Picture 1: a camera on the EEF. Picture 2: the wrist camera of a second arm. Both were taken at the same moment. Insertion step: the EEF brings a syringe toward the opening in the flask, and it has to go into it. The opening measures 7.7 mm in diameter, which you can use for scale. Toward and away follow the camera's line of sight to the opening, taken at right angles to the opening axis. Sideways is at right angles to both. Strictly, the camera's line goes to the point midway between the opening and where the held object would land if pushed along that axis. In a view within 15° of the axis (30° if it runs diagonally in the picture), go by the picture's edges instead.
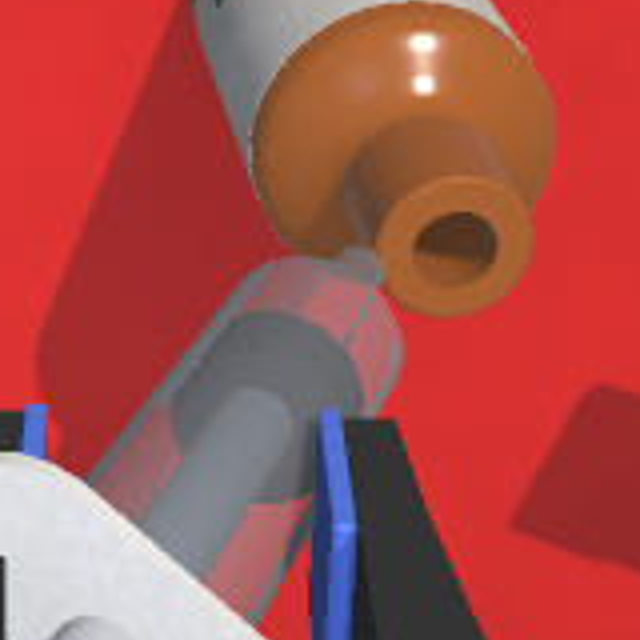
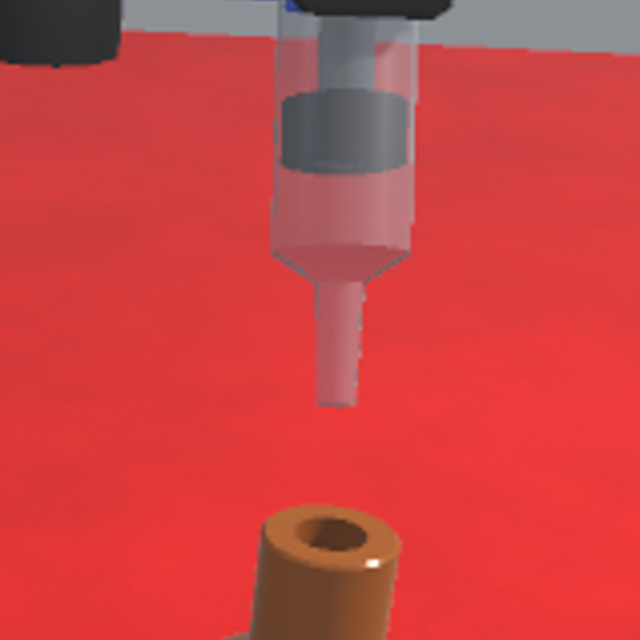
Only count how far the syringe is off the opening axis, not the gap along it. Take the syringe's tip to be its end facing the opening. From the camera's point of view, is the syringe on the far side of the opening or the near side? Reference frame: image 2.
The far side
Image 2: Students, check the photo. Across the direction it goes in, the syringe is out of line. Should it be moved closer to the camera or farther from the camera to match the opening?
Closer
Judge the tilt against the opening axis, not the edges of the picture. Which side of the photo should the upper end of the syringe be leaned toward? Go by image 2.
The right.
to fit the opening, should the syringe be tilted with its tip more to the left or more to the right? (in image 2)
left
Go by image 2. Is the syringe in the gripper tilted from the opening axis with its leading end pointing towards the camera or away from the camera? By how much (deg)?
towards, 25.6°
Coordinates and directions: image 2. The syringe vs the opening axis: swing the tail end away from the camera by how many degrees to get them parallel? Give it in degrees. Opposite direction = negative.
-25.6
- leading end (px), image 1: [359, 269]
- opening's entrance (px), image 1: [455, 250]
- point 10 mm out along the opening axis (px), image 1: [483, 304]
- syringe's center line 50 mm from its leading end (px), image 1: [170, 550]
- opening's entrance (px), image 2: [330, 533]
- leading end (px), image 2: [335, 406]
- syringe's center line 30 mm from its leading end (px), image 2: [344, 112]
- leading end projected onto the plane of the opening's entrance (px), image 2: [325, 487]
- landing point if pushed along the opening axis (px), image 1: [338, 219]
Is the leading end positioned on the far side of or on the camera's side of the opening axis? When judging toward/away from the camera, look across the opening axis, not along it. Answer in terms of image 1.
camera's side
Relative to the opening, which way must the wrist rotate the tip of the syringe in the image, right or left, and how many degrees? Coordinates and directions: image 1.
Left, 20.6 degrees
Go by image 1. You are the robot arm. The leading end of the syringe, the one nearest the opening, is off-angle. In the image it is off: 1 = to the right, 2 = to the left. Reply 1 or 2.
1
